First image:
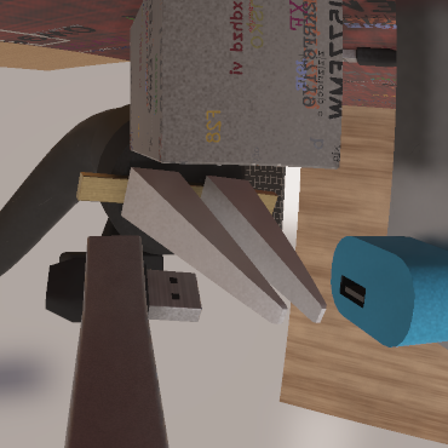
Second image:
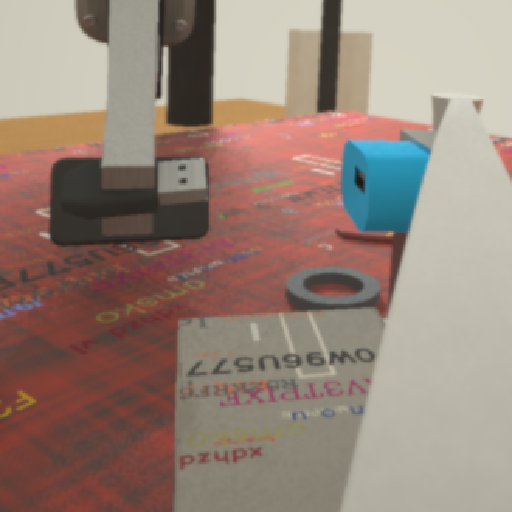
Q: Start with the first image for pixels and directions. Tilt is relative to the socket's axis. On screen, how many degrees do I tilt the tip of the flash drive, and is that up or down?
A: 6°, up

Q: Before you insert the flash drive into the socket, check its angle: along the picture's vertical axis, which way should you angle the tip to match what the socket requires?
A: Up
